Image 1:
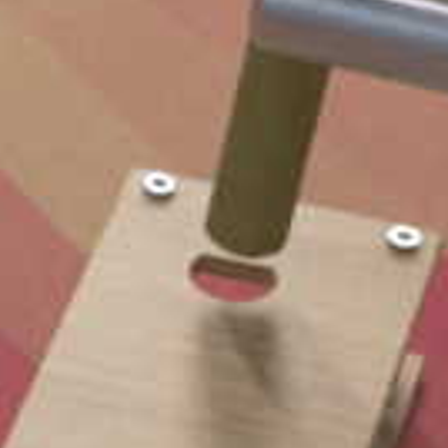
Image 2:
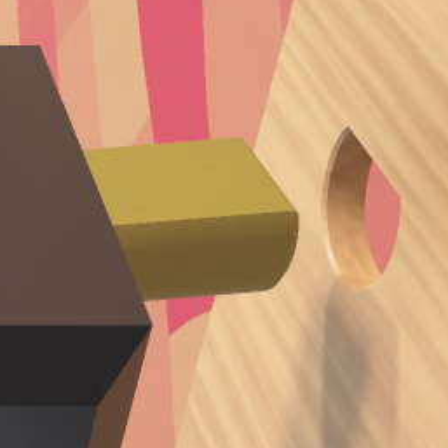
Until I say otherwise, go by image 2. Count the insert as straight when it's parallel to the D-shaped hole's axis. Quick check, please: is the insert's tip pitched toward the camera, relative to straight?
No
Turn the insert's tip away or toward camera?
toward
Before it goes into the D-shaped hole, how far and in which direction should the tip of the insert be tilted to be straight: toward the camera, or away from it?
3.3° toward the camera
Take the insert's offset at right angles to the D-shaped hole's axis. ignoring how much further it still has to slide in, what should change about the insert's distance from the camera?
make it farther
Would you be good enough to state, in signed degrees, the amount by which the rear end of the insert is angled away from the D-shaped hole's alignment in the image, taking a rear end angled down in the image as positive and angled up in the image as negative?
+4.6°
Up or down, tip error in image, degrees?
Up 4.6°
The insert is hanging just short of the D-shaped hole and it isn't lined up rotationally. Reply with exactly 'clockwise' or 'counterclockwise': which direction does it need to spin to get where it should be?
counterclockwise
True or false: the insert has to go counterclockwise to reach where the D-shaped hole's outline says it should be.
True.
